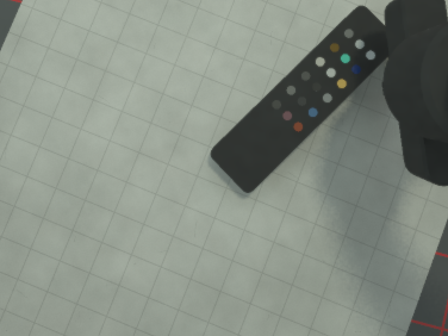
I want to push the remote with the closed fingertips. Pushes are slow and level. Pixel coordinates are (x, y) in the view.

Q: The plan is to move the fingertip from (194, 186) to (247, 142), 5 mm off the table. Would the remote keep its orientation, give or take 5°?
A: Yes.
